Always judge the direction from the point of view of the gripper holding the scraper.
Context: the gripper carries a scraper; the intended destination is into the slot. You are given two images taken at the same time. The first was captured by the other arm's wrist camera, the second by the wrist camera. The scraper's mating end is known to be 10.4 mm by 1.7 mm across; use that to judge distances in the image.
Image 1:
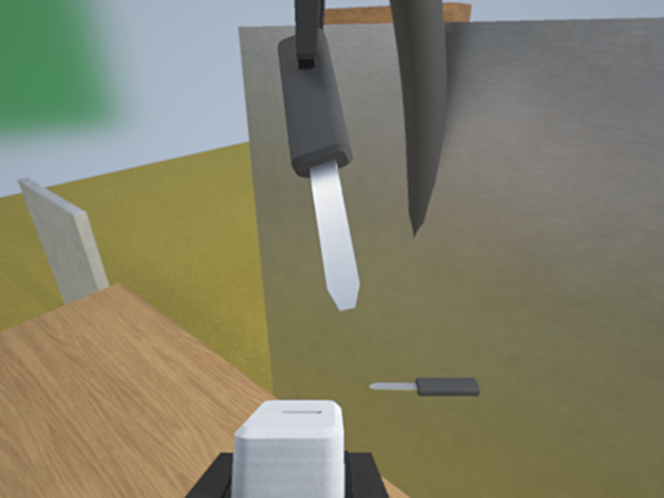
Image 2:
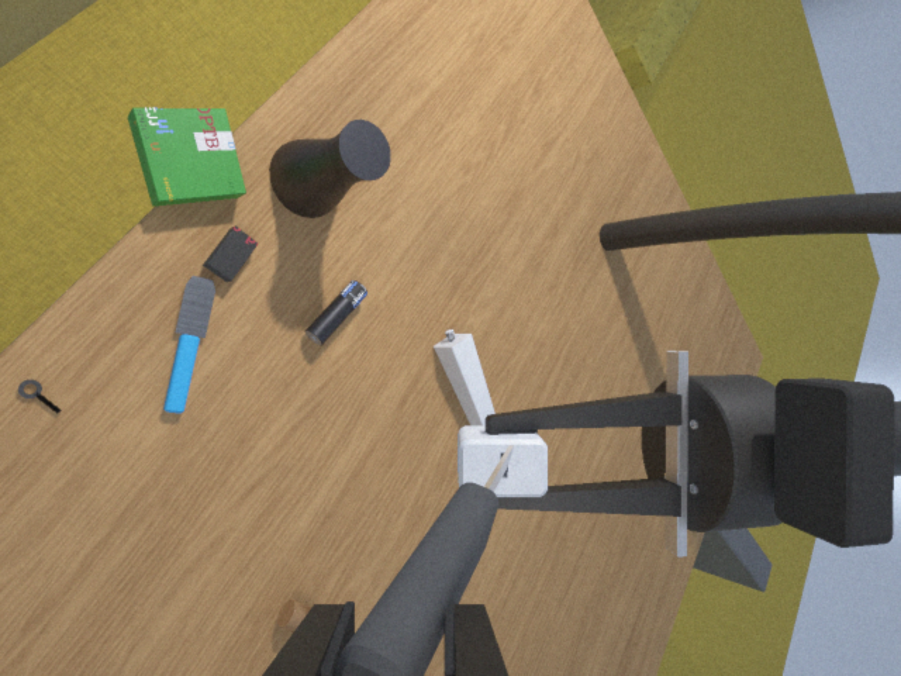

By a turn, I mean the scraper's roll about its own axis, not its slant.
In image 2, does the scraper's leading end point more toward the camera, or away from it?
away
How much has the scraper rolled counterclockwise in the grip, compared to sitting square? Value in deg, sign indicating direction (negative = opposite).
-15
